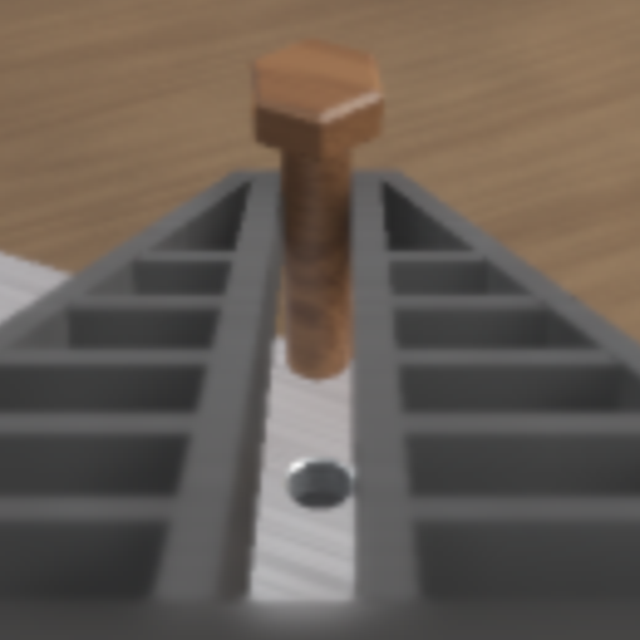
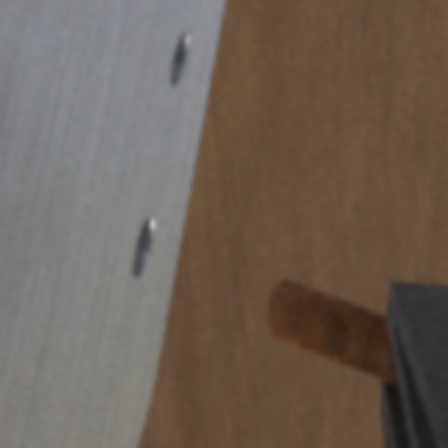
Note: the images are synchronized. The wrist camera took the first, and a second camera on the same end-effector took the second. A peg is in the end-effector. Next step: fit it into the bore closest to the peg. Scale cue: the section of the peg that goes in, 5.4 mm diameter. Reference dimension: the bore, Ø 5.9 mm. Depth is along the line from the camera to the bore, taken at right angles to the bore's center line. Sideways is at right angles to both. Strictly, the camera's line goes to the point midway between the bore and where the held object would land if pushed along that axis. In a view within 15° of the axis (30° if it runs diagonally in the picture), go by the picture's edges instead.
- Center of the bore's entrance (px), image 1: (320, 483)
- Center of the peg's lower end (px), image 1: (318, 363)
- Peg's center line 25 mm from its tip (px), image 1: (315, 121)
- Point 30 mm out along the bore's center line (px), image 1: (318, 211)
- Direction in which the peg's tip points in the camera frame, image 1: [0.00, 0.84, 0.54]
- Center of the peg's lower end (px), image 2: (272, 305)
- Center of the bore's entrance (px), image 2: (143, 246)
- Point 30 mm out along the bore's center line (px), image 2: (407, 336)
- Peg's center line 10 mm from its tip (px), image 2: (363, 339)
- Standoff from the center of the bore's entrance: 15.9 mm
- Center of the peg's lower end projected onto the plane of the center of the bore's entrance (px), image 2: (136, 258)
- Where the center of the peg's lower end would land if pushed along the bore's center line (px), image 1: (319, 501)

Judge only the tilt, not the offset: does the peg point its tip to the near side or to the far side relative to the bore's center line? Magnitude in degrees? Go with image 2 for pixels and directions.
Far side, 2 deg

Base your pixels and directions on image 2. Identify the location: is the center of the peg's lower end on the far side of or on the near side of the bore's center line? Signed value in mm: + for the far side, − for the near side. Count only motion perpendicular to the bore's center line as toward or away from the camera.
-1.8

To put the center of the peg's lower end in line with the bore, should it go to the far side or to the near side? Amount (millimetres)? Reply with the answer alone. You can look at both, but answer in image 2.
Far side, 1.8 mm
